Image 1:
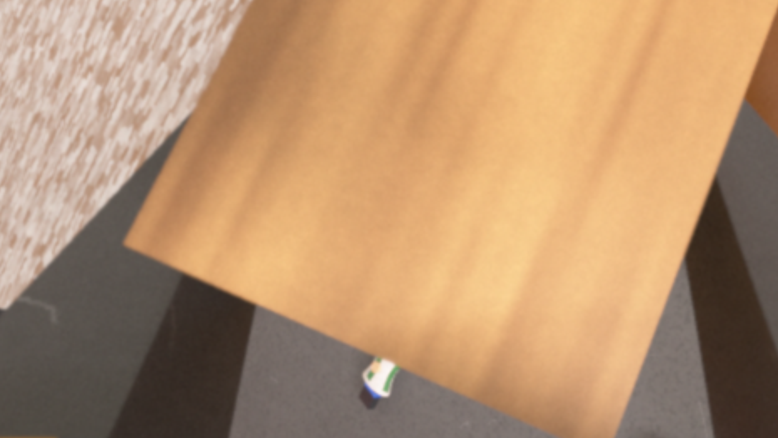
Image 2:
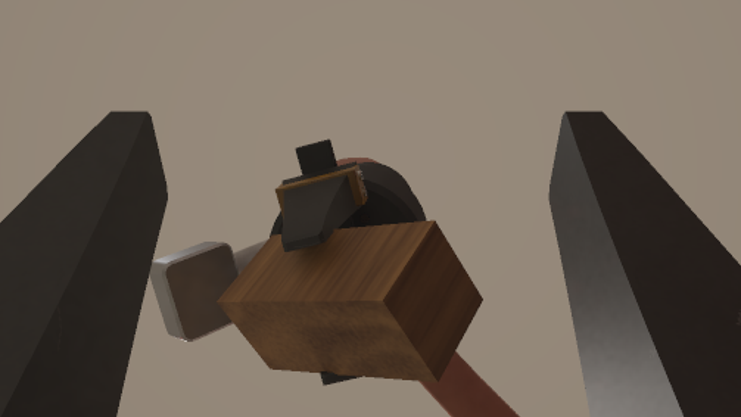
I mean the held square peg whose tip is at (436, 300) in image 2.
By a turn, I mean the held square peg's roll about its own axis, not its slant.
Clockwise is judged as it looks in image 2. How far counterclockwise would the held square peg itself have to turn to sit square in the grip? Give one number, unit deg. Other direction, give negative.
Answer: -23
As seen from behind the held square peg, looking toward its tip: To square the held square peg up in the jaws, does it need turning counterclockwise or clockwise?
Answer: counterclockwise
